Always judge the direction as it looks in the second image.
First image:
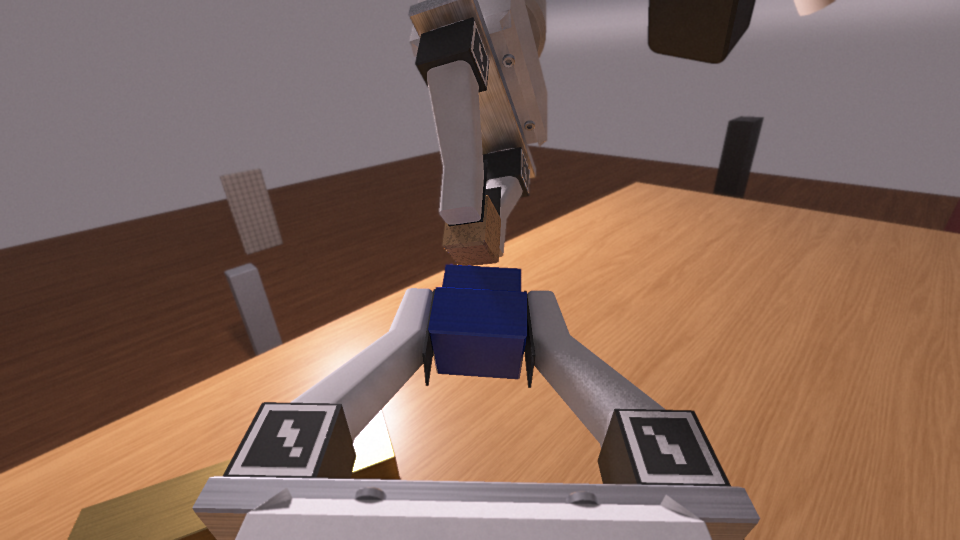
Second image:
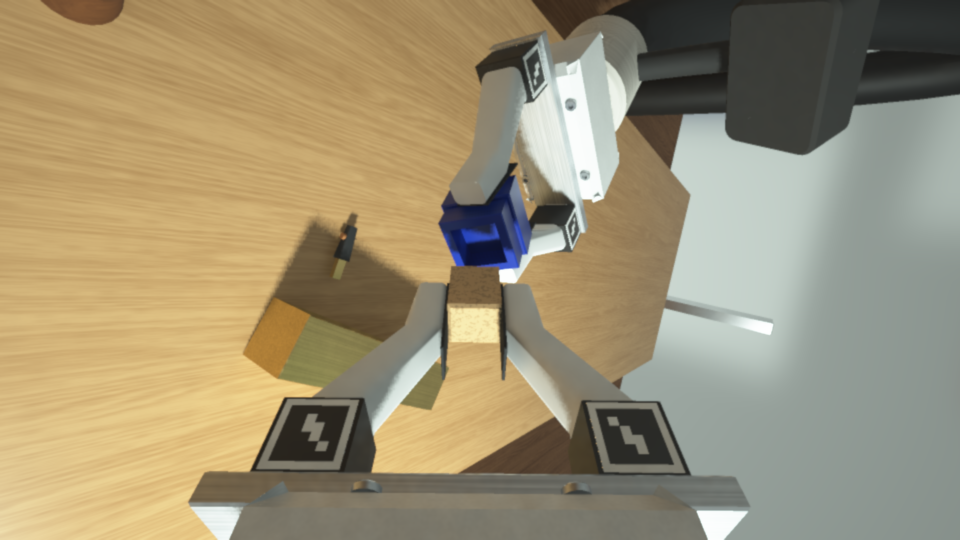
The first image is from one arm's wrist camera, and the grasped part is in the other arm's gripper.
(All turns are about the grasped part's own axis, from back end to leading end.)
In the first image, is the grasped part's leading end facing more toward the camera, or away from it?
toward
